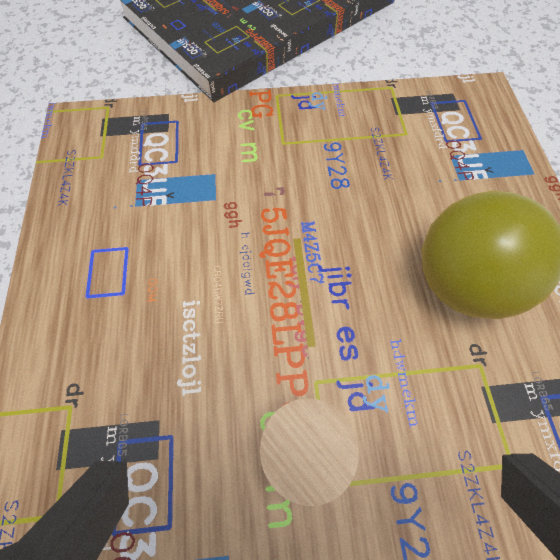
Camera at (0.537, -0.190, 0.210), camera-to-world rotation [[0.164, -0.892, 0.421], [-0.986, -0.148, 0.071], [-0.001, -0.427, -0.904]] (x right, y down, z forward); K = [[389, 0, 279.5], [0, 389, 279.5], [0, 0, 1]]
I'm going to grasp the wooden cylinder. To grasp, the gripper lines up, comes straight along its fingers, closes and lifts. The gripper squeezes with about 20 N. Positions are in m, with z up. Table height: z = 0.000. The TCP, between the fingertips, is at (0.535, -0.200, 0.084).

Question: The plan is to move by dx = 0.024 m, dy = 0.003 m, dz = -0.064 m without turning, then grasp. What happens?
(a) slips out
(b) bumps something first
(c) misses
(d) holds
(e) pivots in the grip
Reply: d
